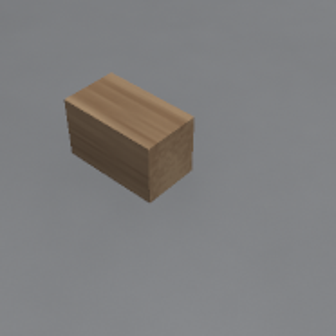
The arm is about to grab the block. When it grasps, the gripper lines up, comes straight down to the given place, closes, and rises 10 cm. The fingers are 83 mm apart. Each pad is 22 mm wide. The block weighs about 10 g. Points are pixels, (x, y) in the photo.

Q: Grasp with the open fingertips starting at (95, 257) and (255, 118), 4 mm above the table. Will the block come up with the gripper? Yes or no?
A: Yes
